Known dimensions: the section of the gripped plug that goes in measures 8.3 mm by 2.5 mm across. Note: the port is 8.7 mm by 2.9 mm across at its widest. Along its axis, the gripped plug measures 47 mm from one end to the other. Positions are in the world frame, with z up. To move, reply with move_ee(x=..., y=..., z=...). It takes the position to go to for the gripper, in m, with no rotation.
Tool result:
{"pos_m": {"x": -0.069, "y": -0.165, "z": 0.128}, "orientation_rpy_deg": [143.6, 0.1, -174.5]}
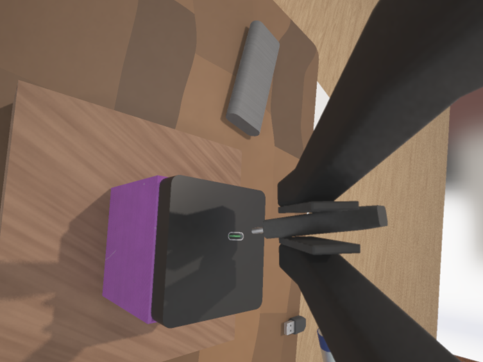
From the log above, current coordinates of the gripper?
{"x": -0.069, "y": -0.165, "z": 0.128}
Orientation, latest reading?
[143.6, 0.1, -174.5]
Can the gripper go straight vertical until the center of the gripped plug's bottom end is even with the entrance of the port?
move_ee(x=-0.069, y=-0.165, z=0.115)
